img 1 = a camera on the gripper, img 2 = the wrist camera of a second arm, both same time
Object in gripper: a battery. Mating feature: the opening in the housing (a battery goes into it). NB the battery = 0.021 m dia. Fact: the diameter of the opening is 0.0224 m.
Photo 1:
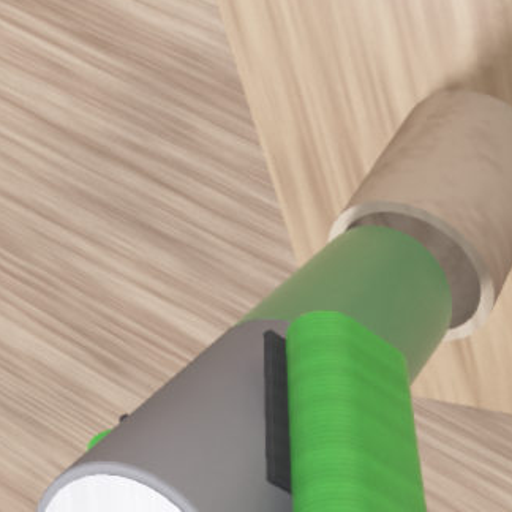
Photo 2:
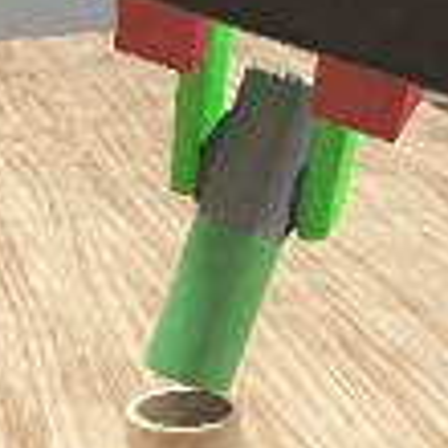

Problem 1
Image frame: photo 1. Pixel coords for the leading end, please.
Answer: (381, 295)
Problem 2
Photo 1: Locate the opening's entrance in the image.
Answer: (407, 272)
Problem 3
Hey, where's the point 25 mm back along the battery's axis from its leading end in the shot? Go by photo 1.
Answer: (317, 366)
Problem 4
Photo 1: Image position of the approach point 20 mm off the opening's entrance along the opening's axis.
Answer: (354, 367)
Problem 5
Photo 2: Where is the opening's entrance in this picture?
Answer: (183, 408)
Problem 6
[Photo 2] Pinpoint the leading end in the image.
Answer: (186, 376)
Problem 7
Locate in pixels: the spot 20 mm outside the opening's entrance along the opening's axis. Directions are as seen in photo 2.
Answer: (182, 326)
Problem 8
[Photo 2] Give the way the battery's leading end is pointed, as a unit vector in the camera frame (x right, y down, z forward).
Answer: [-0.30, 0.92, 0.26]
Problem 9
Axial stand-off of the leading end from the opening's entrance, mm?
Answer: 7.2 mm
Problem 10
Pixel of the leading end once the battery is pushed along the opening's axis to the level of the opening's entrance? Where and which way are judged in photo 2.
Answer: (186, 405)
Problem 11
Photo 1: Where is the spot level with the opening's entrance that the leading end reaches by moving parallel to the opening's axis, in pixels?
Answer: (399, 263)
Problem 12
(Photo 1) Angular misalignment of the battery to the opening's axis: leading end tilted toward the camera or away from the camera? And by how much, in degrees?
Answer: 21° away
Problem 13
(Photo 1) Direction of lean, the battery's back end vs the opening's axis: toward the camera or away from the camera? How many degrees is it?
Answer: 21° toward
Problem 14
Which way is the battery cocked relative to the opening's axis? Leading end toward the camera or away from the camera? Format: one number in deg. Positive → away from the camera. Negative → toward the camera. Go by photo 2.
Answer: -7
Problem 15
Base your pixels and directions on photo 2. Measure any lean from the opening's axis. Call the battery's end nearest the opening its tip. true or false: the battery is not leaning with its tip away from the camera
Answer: true
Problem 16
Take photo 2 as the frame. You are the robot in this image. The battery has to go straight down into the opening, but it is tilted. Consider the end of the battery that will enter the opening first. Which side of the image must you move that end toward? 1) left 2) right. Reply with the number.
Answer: 2
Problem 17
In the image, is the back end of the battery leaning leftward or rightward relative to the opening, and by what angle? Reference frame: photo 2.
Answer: Rightward, 20°
